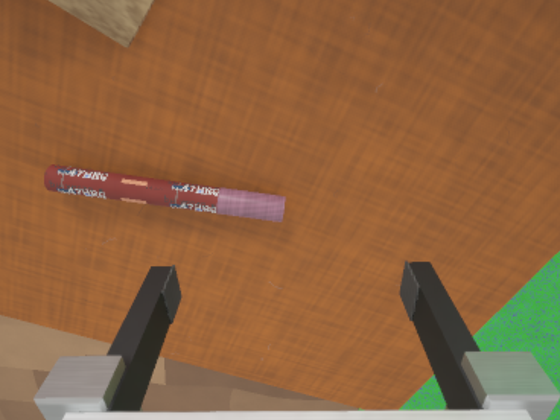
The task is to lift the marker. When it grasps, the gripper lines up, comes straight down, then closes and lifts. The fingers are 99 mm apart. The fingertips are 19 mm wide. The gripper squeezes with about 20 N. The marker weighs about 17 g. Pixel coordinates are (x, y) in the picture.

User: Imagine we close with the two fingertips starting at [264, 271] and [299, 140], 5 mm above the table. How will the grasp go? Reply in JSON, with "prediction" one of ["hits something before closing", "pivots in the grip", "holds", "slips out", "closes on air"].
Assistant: {"prediction": "holds"}
